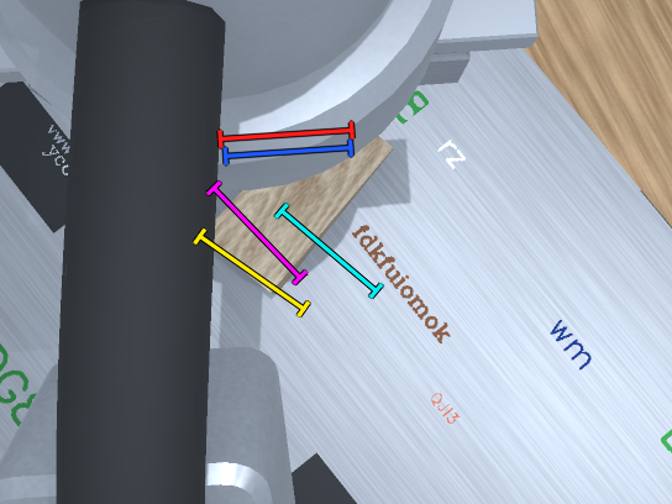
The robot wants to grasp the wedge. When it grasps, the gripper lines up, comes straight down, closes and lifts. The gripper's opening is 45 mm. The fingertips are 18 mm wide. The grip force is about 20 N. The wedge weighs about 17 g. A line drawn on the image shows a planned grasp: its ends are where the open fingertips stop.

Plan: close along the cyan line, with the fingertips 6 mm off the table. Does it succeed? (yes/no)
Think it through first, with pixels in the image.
Open fingertips: [281, 210] and [376, 290]
Way in: a finger hits the wedge at [262, 223].
Answer: no
